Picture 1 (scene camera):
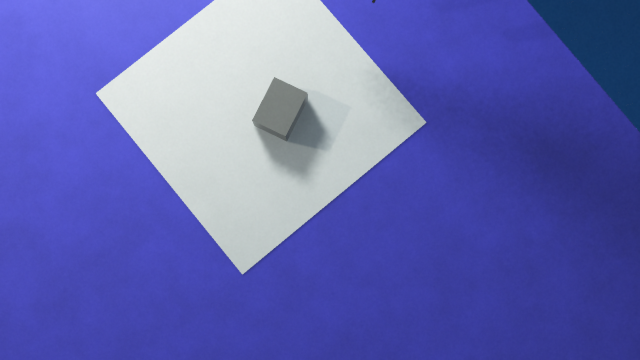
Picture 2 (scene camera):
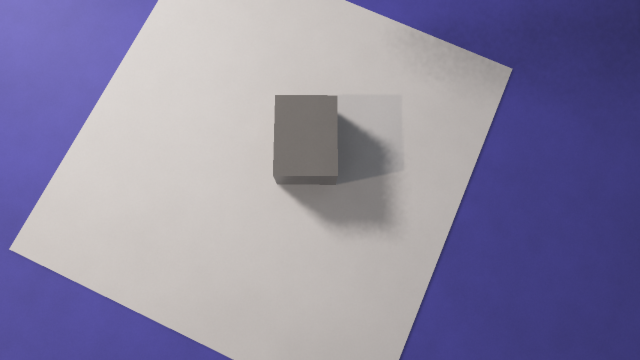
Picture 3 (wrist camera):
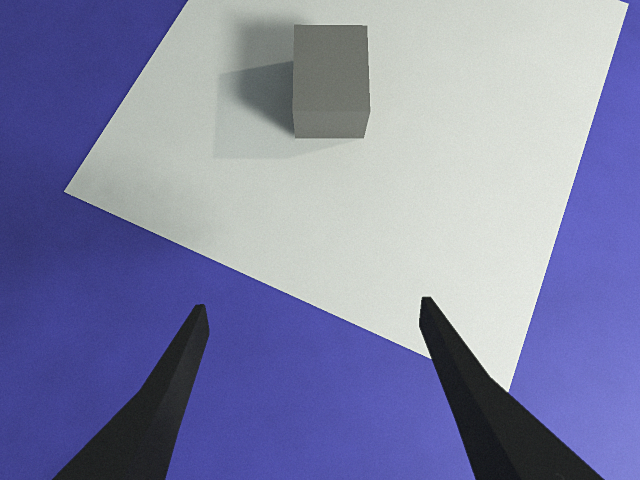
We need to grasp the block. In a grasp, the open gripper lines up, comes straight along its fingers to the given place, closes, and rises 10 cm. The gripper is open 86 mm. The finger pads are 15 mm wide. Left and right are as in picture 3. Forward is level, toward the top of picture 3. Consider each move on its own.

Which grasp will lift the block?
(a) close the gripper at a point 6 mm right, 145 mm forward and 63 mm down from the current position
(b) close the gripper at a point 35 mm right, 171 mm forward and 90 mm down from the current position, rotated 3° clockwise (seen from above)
(a)

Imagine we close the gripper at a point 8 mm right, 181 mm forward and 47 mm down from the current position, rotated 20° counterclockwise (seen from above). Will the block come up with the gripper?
No

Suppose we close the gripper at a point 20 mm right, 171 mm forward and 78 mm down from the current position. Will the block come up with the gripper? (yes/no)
yes

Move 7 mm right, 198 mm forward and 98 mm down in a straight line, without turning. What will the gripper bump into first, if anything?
The table

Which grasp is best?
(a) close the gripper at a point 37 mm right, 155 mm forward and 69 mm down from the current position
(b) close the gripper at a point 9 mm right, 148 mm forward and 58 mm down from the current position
(b)

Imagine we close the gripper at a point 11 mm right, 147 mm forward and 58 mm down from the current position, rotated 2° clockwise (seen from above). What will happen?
It's held firmly, and lifts cleanly.

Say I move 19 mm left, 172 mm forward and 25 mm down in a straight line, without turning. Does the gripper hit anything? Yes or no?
No

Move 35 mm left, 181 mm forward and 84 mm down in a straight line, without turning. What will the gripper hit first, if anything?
The block

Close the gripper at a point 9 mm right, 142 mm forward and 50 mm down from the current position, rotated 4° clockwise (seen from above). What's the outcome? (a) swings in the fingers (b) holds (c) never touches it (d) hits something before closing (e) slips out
c

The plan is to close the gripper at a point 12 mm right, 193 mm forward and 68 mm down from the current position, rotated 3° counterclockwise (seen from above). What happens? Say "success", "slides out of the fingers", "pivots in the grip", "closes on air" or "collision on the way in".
success

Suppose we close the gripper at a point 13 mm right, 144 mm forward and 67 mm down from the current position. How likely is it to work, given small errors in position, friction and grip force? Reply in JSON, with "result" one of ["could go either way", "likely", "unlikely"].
{"result": "likely"}
